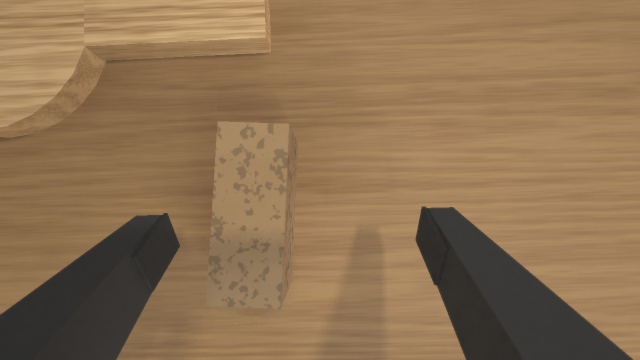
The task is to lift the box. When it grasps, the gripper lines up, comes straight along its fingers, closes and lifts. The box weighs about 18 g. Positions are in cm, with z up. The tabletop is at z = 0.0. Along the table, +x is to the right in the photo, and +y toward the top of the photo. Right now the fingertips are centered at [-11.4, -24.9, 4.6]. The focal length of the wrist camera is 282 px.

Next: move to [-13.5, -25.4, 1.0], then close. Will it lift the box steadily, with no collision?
Yes

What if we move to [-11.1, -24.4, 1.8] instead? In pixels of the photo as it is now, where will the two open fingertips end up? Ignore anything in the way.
[214, 212] and [403, 207]

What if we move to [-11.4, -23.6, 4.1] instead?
[182, 194] and [413, 188]

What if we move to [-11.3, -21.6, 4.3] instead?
[183, 138] and [415, 131]

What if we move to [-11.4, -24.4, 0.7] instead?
[216, 211] and [391, 206]

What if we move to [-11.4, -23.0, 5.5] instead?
[160, 175] and [426, 168]
